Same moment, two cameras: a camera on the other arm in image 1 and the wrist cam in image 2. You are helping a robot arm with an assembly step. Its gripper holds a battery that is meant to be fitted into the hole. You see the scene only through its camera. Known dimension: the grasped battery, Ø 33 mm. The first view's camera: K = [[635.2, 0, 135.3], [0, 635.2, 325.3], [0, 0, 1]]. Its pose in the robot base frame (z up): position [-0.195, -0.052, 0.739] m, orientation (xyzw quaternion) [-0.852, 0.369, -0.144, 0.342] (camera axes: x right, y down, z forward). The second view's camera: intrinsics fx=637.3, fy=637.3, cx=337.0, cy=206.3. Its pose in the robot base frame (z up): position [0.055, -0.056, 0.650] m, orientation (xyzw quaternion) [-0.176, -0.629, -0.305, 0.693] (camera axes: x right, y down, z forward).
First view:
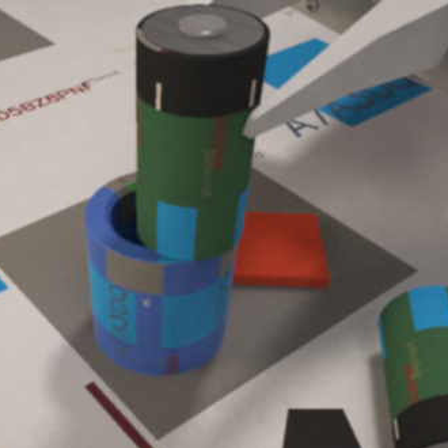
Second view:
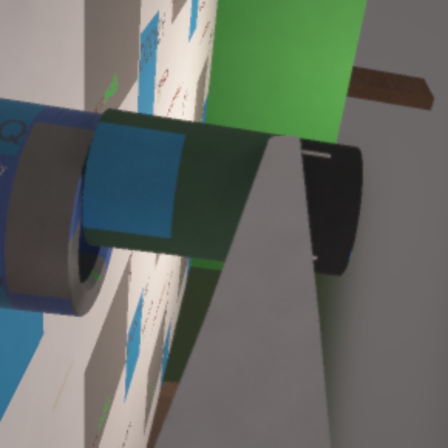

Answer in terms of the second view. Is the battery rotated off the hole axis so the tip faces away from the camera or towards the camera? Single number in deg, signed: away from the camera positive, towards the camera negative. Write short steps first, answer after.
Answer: If it were straight, the battery would be seen about 78° from end-on
It's seen about 78° from end-on
Its tail end leans 78 - 78 = 0°
Answer: 0
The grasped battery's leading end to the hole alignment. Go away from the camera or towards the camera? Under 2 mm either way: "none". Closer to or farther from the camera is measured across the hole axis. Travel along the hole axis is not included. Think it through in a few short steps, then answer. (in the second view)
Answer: The second view: tip at [100, 176], hole at [100, 215]
The first view: tip at [189, 227], hole at [162, 211]
Let g be the gap along the axis, d the offset away from the second view's camera, and s the offset downward in the second view
s ≈ -9.5 mm
In the second view it looks -1.4 mm out along the axis: 0.98 g + 0.2 d + 0.01 s = -1.4
In the first view it looks 8.5 mm across the axis (right is positive): -0.99 d - 0.14 s = 8.5
Solving: g = 0.1 mm, d = -7.2 mm
Answer: away
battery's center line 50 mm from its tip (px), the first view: [199, 72]
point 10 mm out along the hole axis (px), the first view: [163, 185]
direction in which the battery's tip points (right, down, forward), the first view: [0.01, 0.69, 0.73]
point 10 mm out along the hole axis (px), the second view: [141, 221]
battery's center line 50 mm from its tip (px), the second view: [306, 205]
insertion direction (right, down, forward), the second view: [-0.98, -0.14, -0.15]
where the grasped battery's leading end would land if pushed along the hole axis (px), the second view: [99, 176]
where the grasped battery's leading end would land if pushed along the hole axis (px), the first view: [189, 228]
